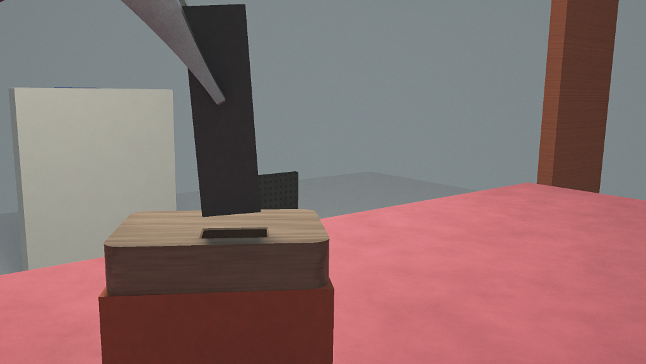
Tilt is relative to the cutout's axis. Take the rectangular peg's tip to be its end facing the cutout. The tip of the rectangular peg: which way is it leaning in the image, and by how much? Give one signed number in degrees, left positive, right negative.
-4.0°
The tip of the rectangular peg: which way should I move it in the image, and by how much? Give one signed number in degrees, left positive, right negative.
4.0°
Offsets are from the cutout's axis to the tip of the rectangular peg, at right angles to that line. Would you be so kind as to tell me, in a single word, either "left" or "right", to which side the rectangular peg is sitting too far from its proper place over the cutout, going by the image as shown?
left
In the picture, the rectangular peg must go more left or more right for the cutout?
More right
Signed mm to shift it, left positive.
-1.5 mm
